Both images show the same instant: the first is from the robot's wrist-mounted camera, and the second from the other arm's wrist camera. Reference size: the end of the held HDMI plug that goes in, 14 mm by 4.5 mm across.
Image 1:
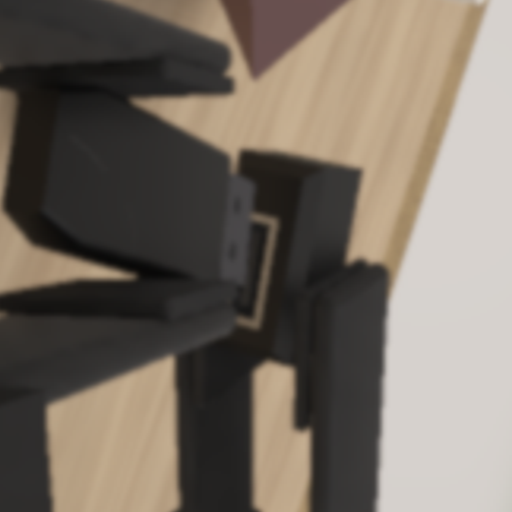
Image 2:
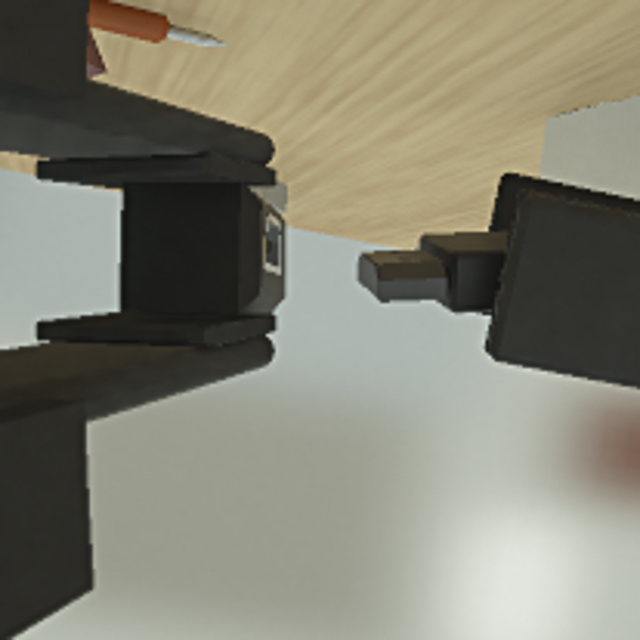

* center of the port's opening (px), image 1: (247, 269)
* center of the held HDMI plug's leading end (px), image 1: (236, 234)
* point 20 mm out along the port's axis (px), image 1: (174, 279)
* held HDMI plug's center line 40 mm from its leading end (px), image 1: (49, 158)
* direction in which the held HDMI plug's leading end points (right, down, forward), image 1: [0.34, 0.24, 0.91]
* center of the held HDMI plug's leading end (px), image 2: (367, 274)
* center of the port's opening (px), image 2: (273, 244)
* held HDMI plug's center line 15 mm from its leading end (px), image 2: (478, 269)
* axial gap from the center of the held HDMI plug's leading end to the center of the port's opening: 11.5 mm
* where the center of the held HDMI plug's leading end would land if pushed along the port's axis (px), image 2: (278, 273)
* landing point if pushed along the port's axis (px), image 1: (275, 231)
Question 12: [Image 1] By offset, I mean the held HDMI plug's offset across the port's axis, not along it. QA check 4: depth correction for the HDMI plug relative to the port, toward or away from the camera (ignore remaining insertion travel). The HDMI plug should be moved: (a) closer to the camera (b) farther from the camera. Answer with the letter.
b
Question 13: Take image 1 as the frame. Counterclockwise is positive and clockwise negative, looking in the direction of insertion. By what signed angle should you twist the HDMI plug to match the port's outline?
-12°
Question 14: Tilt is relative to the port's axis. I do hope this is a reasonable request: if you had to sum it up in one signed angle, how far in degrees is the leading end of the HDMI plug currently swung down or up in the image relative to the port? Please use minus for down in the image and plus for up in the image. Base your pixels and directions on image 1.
-14°
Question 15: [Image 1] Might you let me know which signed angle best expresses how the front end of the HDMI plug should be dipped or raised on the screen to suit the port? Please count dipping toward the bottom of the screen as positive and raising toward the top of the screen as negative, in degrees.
-14°
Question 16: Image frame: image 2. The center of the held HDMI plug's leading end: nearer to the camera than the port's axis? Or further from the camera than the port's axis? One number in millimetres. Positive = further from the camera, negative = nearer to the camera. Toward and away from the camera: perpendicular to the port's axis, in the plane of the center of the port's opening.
6.2
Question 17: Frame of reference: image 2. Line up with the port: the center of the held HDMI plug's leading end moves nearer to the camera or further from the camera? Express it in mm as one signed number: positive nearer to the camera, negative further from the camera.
6.2
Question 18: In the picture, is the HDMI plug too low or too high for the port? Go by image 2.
It's too low in the picture.
